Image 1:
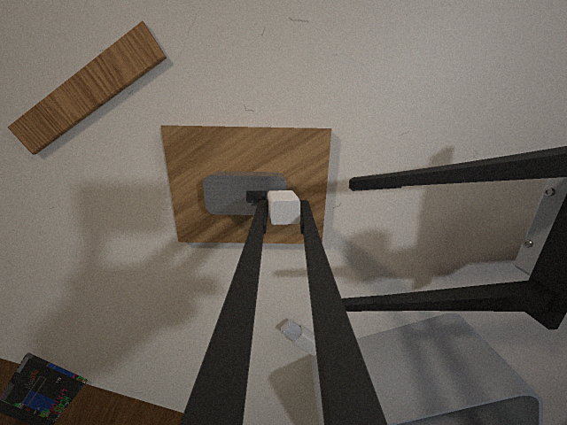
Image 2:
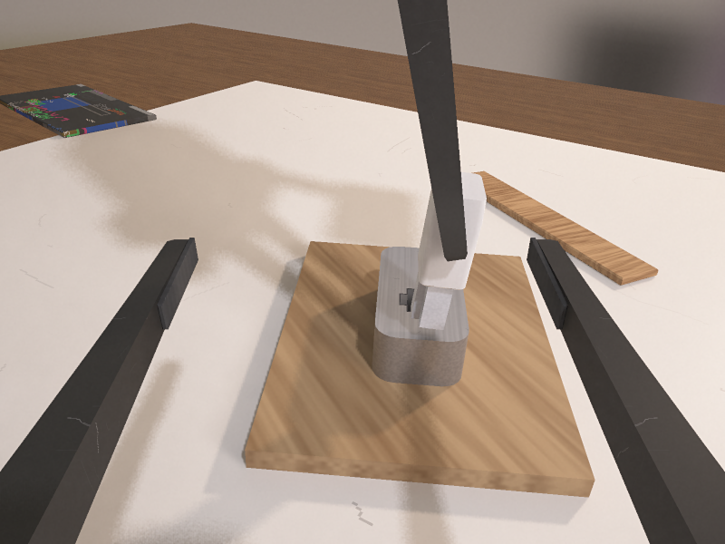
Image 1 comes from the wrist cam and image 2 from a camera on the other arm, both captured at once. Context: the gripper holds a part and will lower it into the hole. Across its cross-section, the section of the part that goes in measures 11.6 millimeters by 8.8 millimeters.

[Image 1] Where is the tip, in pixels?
(278, 195)

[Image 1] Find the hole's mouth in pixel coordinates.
(256, 196)

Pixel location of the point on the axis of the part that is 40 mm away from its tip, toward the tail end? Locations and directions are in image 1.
(285, 212)

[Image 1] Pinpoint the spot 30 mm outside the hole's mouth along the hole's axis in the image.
(250, 211)

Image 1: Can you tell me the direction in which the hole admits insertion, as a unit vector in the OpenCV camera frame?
[0.00, -0.33, 0.94]

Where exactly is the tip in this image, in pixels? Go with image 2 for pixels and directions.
(430, 315)

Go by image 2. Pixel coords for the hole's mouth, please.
(419, 300)

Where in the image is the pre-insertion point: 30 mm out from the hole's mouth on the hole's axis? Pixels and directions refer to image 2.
(429, 210)

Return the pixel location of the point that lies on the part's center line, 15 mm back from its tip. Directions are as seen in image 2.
(440, 272)

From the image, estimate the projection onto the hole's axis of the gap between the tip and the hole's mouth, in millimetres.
4.9 mm

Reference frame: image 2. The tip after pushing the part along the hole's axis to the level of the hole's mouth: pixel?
(428, 329)

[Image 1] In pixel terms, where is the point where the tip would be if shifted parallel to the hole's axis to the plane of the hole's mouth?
(278, 193)

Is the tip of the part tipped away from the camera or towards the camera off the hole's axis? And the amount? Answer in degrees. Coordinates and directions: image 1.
away, 5 degrees

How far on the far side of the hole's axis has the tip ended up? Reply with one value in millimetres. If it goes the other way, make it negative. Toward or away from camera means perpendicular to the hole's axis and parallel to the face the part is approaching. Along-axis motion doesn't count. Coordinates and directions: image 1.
-5.7

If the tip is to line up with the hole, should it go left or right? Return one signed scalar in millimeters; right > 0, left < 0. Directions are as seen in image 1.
-13.9

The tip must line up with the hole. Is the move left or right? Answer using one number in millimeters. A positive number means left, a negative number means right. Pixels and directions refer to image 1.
13.9

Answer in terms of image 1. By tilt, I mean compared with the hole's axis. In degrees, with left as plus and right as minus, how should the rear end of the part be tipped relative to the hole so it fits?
+4°

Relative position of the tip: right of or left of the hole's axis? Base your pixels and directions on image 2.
right

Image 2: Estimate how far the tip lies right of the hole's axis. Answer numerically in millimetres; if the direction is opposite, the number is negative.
3.6
